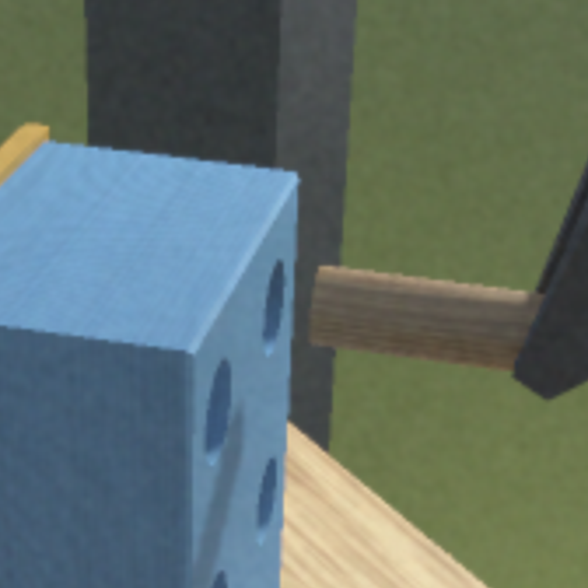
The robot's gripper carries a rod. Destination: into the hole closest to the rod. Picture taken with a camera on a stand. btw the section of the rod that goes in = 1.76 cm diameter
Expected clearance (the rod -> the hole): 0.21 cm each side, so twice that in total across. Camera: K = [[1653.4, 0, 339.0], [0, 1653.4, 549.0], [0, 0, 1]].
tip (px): (317, 305)
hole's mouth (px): (274, 307)
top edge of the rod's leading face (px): (322, 265)
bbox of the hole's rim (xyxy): [263, 259, 284, 355]
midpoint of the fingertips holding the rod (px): (534, 357)
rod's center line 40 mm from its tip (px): (496, 328)
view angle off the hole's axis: 79°
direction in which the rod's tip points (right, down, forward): [-0.98, -0.15, 0.12]

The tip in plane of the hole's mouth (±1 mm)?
no
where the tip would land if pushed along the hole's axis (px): (270, 298)
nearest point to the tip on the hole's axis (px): (320, 313)

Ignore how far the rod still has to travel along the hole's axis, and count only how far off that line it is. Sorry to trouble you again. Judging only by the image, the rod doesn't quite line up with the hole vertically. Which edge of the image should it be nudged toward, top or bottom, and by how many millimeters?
Bottom, 1.8 mm

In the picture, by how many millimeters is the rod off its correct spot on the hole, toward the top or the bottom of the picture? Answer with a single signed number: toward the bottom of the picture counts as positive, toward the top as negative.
-1.8 mm

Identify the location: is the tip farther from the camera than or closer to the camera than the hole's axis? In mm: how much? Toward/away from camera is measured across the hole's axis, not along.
Hard to tell from this view: somewhere between 13.0 mm closer and 5.0 mm farther. A closer look or another angle would help.

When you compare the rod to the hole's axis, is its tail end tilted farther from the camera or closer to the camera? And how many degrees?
0°

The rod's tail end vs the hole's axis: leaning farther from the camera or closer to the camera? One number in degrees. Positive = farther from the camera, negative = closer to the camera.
0
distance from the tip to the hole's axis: 5.8 mm
